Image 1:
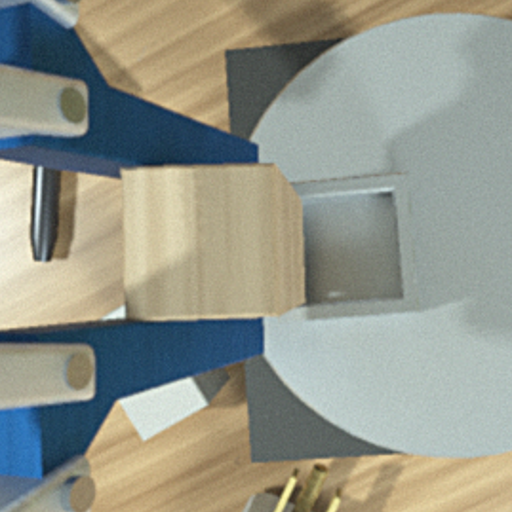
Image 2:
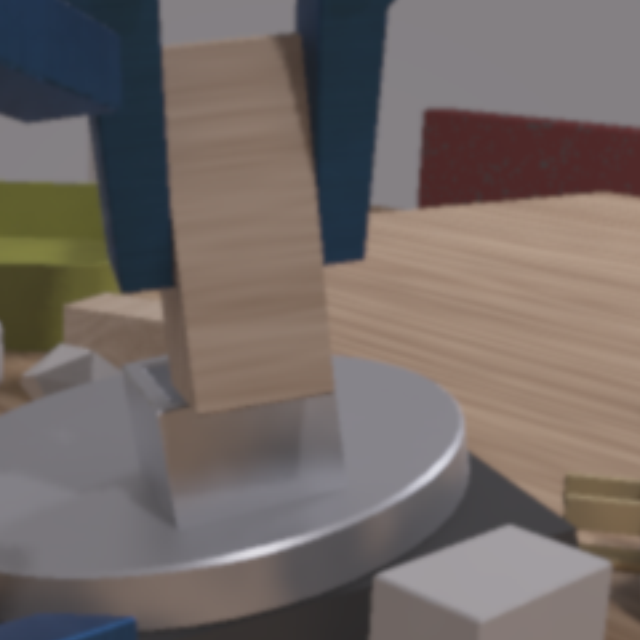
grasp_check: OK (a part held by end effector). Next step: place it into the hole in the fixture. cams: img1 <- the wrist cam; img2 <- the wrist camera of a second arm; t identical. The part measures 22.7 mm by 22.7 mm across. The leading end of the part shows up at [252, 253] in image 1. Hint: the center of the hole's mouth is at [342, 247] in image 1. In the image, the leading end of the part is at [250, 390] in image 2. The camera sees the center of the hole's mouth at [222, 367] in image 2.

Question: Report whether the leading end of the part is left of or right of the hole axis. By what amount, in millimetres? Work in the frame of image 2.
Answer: 4.3 mm right
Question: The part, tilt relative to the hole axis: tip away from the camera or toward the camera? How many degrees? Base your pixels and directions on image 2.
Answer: 5° toward
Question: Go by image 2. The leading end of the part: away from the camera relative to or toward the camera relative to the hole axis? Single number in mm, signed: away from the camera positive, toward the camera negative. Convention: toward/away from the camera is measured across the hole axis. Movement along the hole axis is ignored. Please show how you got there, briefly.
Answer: Tip at [250, 390], hole at [222, 367]
Gap along the axis ≈ 1.5 mm
Pushed straight in, it lands at [252, 398]
Its miss has a component of 35.0 px toward the camera
Scale that way ≈ 1.8 px/mm
Offset = 35.0 / 1.8 = 19.4 mm
So: -19.4
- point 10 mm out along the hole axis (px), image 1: [338, 243]
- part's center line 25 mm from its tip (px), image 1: [234, 249]
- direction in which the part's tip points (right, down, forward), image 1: [0.00, 0.02, 1.00]
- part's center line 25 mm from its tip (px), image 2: [233, 241]
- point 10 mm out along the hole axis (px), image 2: [213, 315]
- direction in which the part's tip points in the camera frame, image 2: [0.10, 0.97, 0.24]
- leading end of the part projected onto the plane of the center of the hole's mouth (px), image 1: [254, 253]
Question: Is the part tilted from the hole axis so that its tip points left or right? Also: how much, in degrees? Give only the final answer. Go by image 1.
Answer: 4° left
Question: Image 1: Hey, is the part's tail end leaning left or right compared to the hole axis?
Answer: right
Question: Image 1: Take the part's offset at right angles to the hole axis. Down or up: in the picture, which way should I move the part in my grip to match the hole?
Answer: up
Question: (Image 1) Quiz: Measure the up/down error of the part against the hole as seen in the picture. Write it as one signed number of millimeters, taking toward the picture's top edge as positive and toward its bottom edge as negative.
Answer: -1.2 mm
